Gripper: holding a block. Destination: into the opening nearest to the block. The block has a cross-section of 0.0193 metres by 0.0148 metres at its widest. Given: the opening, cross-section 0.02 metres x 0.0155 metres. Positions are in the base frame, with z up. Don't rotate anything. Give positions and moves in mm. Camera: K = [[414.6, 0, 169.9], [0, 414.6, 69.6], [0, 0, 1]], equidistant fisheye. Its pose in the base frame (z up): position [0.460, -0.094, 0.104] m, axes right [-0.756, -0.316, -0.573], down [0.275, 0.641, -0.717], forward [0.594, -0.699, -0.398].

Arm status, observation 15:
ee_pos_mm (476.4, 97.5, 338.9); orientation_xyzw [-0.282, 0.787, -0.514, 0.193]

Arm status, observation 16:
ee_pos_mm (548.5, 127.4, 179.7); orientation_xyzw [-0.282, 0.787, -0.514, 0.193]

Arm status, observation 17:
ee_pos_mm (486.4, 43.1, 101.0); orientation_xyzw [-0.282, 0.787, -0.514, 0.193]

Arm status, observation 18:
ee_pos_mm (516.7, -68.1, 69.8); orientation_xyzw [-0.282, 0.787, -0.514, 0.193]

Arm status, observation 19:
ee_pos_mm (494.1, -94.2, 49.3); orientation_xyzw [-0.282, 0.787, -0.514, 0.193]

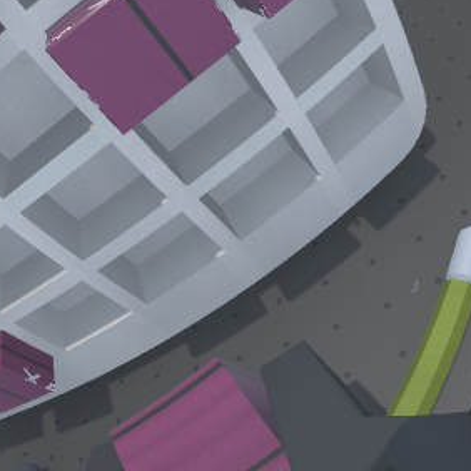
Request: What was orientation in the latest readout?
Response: [-0.282, 0.787, -0.514, 0.193]

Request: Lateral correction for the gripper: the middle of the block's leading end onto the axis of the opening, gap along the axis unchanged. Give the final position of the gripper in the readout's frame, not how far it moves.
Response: (491.3, -96.6, 49.0)

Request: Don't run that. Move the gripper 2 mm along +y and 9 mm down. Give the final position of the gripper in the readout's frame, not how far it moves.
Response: (494.1, -92.2, 40.3)

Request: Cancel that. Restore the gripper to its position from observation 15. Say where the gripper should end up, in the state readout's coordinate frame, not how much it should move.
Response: (476.4, 97.5, 338.9)
